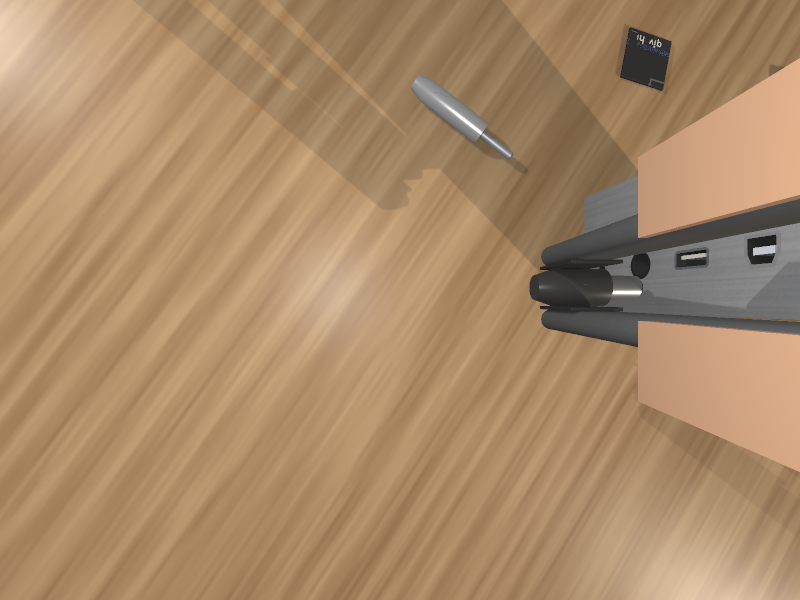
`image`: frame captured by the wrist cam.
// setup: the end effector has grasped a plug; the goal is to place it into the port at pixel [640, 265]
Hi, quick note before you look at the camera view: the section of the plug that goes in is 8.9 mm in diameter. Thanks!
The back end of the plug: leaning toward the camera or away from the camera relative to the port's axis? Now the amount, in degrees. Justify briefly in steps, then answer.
If it were straight, the plug would be seen about 52° from end-on
It's seen about 56° from end-on
Its back end leans 56 - 52 = 4° away from the camera, so its tip points toward the camera
=> Away, 4 deg

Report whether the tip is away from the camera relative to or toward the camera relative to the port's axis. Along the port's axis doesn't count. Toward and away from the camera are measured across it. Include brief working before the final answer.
Tip at [637, 287], port at [640, 265]
Gap along the axis ≈ 7.6 mm
Pushed straight in, it lands at [655, 287]
Its miss has a component of 16.5 px toward the camera
Scale that way ≈ 1.86 px/mm
Offset = 16.5 / 1.86 = 8.9 mm
=> Toward
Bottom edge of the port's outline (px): [639, 276]
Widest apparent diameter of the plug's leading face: 16 px
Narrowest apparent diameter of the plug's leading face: 10 px
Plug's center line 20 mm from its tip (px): [587, 287]
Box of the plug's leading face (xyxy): [632, 279, 643, 295]
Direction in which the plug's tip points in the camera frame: [1.00, 0.00, 0.10]
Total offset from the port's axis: 12.4 mm
